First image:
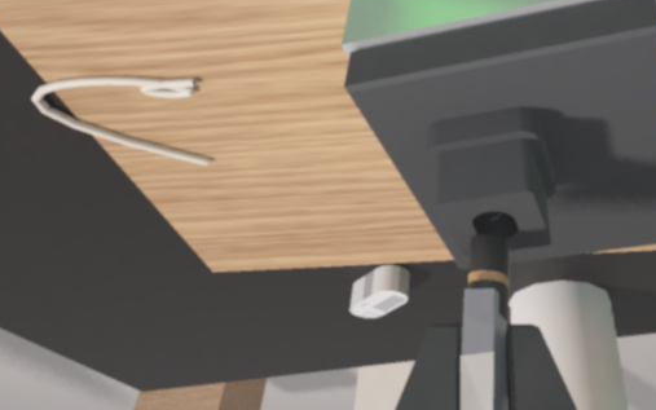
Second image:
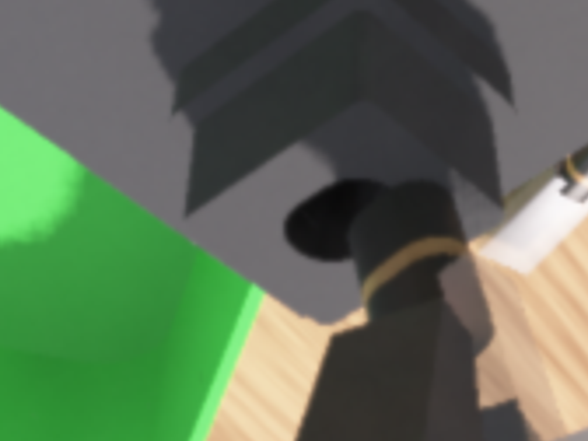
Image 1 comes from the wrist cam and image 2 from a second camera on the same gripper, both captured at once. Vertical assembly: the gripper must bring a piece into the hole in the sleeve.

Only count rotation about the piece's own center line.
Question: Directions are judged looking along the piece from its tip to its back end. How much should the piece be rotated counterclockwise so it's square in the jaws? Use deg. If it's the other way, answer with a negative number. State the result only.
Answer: 16
